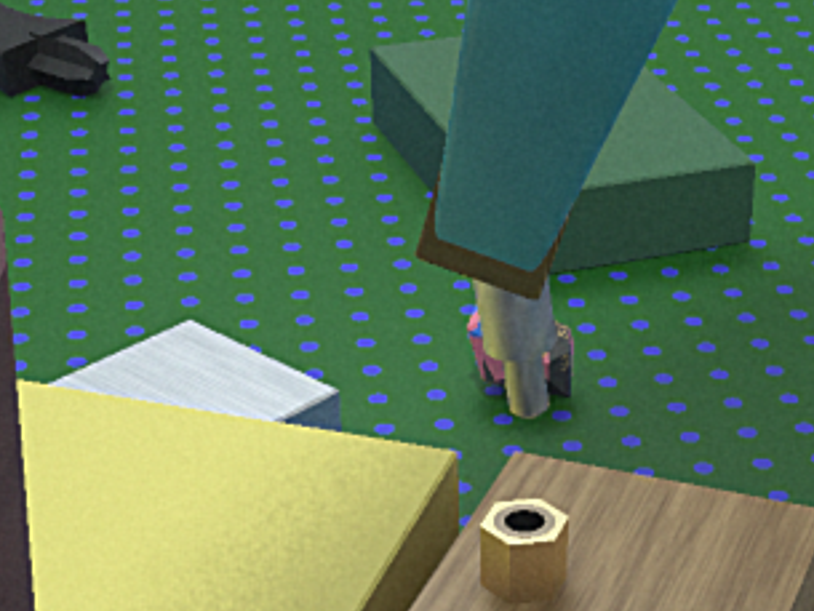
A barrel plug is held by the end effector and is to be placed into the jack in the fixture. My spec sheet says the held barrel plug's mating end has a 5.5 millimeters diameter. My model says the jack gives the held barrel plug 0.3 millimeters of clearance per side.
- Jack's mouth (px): [524, 521]
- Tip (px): [530, 410]
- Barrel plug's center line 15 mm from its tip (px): [516, 316]
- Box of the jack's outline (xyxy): [503, 509, 545, 532]
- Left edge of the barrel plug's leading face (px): [516, 411]
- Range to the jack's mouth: 31.0 cm
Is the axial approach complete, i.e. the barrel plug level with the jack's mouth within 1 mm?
No
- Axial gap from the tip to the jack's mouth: 22 mm
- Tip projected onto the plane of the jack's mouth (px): [528, 542]
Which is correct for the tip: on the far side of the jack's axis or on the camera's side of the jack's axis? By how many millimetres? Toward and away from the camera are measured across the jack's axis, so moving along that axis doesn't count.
Camera's side, 6 mm
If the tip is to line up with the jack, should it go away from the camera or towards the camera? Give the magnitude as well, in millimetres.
Away, 6 mm
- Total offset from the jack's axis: 6 mm
